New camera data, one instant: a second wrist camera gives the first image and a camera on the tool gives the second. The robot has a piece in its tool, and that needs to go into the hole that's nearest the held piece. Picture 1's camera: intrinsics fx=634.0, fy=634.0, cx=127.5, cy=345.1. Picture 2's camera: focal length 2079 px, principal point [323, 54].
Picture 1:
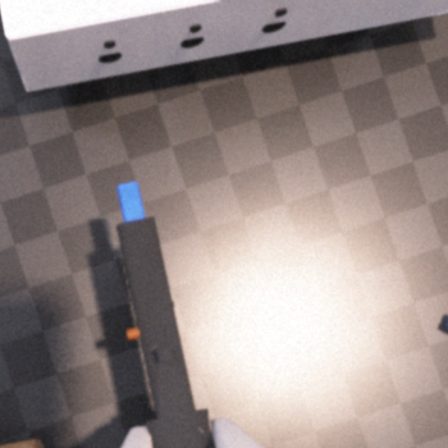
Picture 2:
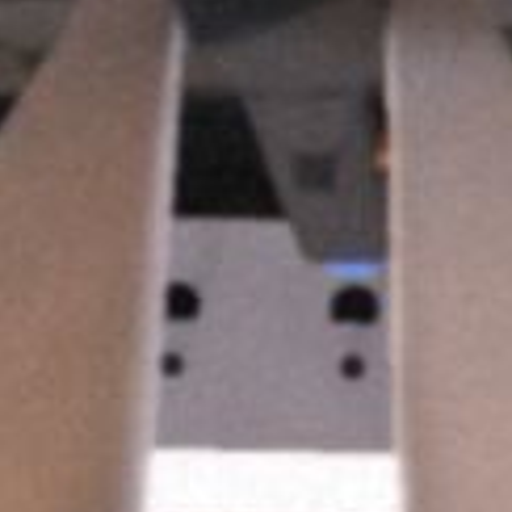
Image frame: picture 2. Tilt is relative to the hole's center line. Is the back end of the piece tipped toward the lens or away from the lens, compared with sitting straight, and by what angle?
Toward the lens, 2°
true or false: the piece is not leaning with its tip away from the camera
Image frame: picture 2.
false
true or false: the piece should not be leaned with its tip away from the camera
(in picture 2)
true
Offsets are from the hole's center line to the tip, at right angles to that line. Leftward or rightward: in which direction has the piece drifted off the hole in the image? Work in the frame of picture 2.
Rightward
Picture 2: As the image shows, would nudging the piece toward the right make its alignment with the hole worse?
Yes
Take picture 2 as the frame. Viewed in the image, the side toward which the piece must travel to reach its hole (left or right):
Left
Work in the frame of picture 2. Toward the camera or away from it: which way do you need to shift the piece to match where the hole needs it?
Away
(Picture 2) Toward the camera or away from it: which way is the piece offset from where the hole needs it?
Toward
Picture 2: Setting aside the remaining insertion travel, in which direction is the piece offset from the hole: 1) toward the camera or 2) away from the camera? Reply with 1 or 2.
1
